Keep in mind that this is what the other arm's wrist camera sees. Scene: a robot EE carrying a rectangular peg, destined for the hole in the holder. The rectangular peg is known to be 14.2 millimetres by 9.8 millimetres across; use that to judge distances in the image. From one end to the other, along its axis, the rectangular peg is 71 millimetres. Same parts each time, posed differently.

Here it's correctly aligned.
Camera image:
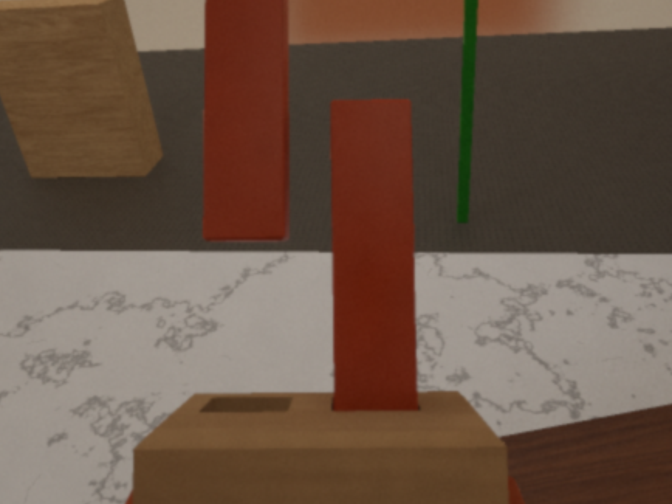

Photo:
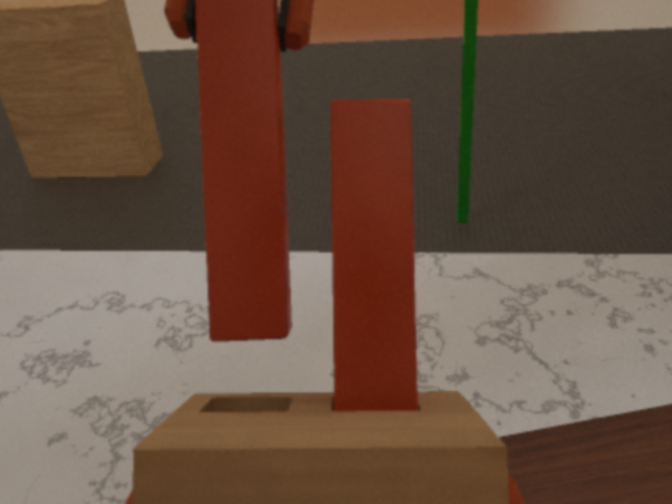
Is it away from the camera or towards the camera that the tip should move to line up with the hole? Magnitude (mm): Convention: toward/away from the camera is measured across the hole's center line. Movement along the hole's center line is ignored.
5.1 mm towards

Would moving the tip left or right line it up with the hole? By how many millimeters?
0.8 mm left

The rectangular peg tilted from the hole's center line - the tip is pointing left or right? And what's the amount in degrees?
2 degrees right

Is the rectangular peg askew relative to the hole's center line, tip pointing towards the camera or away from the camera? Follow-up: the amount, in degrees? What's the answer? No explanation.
3 degrees away

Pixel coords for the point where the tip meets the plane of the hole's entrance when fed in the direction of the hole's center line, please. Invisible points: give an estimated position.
(252, 397)

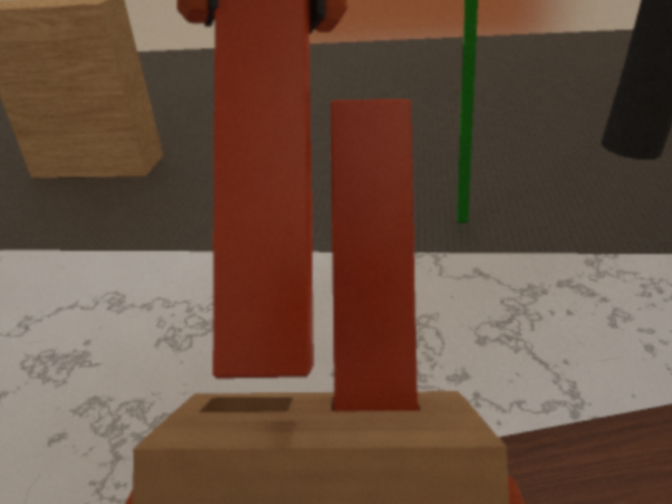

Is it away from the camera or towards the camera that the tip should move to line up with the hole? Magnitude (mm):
15.7 mm away

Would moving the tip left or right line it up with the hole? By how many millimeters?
2.9 mm left

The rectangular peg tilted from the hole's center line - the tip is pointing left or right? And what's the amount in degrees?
0 degrees

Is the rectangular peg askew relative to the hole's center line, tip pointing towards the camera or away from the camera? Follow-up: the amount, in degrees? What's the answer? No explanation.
3 degrees towards

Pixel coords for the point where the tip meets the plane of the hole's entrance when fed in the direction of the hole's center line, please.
(265, 429)

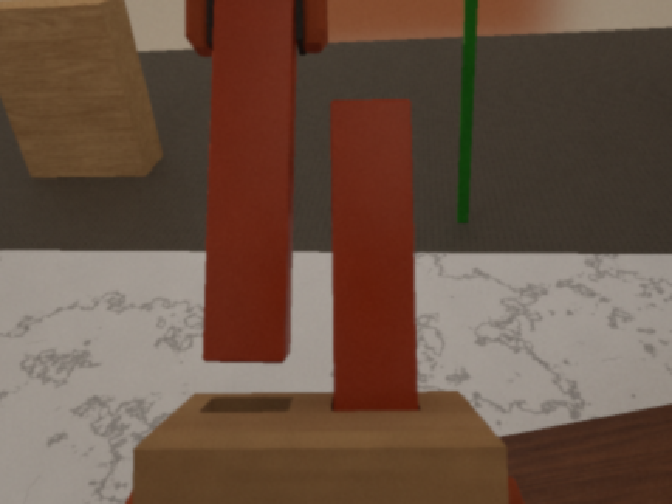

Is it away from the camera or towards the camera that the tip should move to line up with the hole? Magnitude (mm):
0.0 mm

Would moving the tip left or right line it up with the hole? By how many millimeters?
0.0 mm

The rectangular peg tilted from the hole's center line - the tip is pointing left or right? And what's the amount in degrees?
2 degrees left

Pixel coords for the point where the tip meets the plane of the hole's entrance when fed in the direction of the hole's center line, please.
(248, 404)

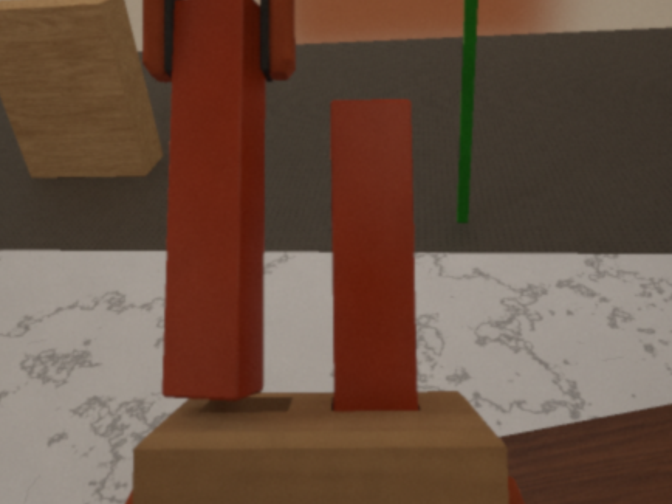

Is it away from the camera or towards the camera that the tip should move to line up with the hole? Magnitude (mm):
3.9 mm away

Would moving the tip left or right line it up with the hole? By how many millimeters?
5.9 mm right

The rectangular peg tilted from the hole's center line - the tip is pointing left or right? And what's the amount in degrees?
1 degree left

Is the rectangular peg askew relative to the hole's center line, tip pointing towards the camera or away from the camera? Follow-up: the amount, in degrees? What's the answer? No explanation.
4 degrees towards

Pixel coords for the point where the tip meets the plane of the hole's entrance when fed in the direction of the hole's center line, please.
(213, 411)
